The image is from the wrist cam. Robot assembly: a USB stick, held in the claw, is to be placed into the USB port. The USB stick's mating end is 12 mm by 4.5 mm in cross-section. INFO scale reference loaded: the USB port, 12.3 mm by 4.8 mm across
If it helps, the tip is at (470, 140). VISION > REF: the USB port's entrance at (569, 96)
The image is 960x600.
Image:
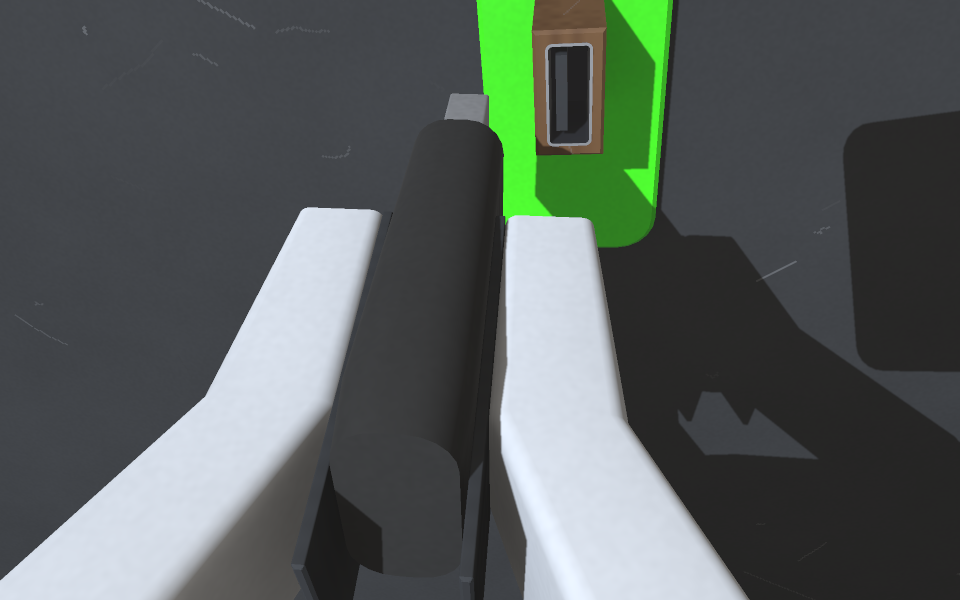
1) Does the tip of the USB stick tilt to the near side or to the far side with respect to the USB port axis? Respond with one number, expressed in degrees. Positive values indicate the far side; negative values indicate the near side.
0.1
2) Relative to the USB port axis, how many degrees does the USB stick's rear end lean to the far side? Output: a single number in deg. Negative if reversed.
-0.1
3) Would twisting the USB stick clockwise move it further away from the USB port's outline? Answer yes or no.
Yes
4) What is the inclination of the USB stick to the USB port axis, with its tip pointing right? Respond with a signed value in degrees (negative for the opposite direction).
-0.5
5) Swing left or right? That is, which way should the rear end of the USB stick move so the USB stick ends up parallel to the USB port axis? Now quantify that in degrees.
Left, 0.5°
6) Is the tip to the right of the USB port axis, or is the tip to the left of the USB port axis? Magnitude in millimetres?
Left, 11.2 mm
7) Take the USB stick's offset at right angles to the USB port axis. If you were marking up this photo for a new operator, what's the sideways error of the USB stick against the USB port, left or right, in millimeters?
Left, 11.2 mm
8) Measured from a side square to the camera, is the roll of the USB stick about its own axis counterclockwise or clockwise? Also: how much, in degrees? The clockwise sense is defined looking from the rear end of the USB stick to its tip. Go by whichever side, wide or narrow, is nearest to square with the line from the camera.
Counterclockwise, 10.6°
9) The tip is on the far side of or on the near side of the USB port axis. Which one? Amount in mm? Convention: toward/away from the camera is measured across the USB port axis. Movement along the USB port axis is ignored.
Far side, 5.2 mm
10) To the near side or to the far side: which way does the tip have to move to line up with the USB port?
Near side
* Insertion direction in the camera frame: [0.10, -0.63, 0.77]
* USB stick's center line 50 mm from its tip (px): (406, 477)
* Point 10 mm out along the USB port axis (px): (569, 136)
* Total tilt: 0.5°
